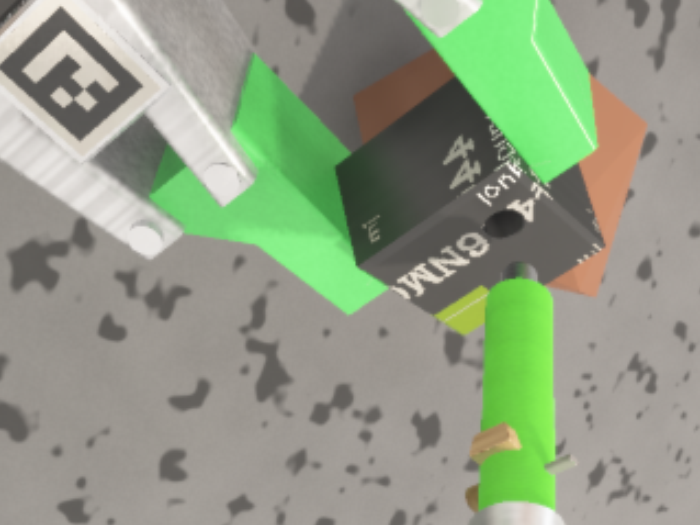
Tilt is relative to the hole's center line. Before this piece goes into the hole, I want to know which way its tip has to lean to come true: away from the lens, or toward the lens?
Toward the lens
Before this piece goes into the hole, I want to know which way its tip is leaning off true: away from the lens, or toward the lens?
Away from the lens
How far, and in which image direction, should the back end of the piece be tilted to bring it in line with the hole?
12° to the right
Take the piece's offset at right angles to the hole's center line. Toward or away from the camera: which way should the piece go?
Toward the camera
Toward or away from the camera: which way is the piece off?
Away from the camera
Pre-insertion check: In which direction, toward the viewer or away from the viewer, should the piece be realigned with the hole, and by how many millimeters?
Toward the viewer, 2 mm
